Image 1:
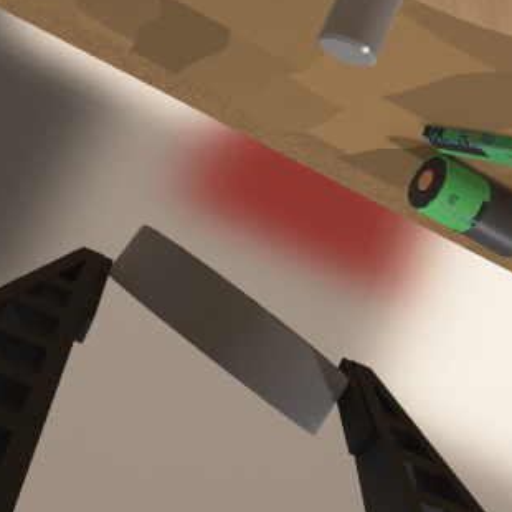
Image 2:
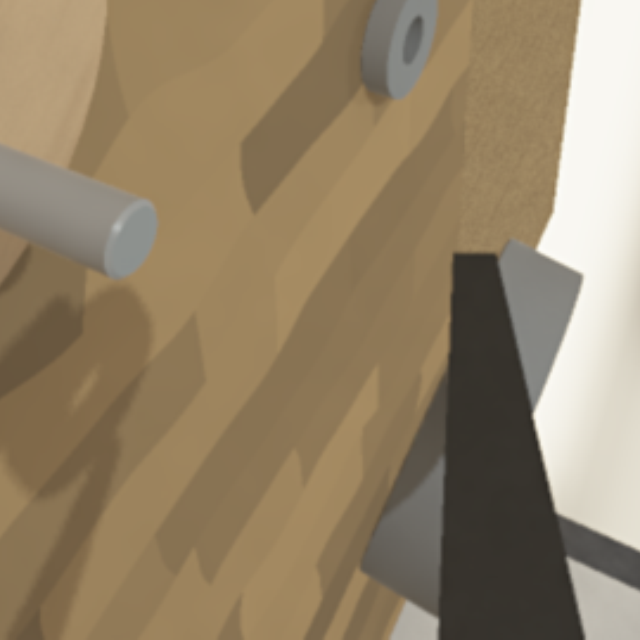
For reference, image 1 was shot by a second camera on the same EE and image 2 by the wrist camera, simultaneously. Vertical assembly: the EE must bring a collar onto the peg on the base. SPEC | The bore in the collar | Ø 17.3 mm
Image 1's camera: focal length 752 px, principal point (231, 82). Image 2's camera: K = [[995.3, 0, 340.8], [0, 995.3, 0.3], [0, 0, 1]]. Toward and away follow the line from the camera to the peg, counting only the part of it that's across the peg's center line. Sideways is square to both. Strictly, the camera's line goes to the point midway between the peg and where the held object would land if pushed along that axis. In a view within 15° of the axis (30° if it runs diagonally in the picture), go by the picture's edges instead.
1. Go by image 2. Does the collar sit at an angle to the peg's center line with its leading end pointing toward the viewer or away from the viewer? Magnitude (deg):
Toward, 10°
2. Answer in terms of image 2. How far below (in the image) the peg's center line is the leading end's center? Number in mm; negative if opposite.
3.2
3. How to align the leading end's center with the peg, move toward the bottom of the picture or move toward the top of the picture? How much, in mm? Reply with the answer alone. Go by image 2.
Up, 3.2 mm
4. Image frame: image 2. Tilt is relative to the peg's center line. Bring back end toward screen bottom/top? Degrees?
Toward screen top, 6°
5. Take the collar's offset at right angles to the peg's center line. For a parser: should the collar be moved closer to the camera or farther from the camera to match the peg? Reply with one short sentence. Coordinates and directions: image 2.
It should be moved farther from the camera.
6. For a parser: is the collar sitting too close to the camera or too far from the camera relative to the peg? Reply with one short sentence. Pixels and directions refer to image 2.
It is too close to the camera.
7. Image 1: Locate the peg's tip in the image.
(345, 52)
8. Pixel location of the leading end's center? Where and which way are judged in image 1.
(242, 300)
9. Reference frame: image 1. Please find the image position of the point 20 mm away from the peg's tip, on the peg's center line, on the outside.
(302, 149)
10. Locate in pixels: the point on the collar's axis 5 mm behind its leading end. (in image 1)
(224, 326)
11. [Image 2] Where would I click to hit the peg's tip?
(135, 241)
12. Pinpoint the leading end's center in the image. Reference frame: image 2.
(437, 395)
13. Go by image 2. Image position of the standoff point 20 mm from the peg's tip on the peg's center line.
(255, 290)
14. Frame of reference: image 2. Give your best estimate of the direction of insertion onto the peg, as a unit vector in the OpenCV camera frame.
[-0.89, -0.24, 0.40]
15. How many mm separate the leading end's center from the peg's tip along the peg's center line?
48.1 mm
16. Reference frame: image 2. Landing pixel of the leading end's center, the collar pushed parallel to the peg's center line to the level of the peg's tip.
(118, 259)
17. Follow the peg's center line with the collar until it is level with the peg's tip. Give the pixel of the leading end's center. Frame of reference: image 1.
(353, 48)
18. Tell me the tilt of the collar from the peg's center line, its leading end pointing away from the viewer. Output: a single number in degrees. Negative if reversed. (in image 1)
3
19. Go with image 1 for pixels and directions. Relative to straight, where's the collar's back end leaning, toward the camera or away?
It's leaning toward the camera.
